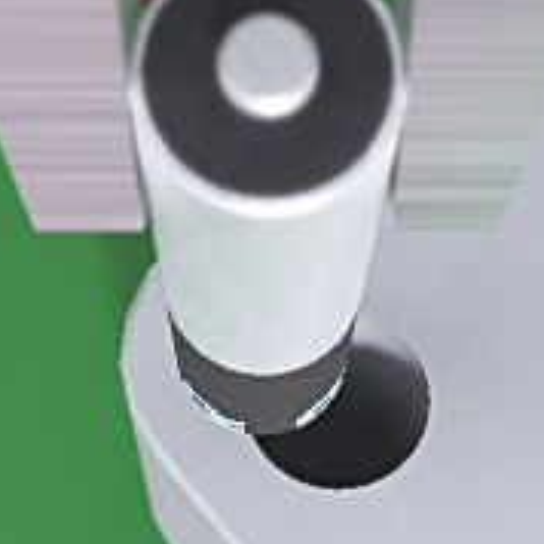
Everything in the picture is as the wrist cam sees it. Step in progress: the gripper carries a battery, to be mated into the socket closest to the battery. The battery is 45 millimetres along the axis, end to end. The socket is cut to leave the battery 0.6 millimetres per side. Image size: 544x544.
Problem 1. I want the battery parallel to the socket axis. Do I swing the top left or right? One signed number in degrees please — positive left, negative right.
1
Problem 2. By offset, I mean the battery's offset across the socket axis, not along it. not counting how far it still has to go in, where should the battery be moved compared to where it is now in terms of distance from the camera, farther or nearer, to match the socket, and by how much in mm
nearer, 1.9 mm
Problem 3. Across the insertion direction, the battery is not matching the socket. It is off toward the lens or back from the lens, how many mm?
Back from the lens, 1.9 mm.
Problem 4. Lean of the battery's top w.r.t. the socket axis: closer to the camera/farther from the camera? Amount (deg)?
Closer, 7°
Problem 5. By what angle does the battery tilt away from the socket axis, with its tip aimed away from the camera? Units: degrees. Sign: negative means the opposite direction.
7
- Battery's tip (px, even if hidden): (261, 352)
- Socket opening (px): (337, 400)
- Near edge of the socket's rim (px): (332, 489)
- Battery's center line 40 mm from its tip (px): (267, 112)
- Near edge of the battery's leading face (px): (256, 432)
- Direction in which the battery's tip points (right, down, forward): [-0.02, 0.07, 1.00]
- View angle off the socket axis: 19°
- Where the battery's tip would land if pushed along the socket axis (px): (261, 366)
